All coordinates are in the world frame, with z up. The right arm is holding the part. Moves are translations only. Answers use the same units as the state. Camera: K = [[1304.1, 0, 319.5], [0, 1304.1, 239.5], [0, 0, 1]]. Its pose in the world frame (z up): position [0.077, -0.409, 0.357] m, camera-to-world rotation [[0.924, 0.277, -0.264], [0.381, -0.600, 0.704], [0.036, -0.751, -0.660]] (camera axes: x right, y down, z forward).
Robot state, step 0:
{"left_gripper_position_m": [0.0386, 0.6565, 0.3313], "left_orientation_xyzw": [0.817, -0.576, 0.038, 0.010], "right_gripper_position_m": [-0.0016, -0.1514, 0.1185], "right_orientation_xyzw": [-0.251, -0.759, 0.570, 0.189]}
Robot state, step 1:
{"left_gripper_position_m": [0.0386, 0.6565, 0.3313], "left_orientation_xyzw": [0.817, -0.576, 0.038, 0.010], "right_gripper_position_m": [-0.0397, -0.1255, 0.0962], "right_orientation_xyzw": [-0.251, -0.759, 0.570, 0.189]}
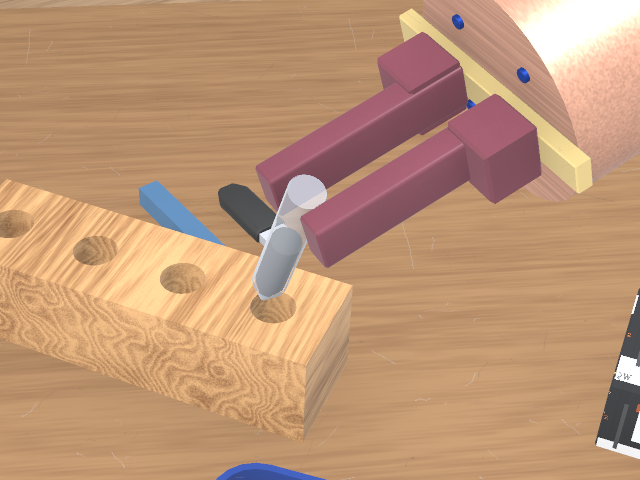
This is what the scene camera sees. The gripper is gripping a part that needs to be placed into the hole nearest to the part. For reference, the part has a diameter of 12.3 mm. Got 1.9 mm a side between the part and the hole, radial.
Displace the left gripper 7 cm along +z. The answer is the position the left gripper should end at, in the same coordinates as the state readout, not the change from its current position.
[0.0386, 0.6565, 0.4013]
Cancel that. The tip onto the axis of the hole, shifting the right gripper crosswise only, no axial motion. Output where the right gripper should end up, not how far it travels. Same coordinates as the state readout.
[-0.0362, -0.1252, 0.0962]
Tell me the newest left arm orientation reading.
[0.817, -0.576, 0.038, 0.010]
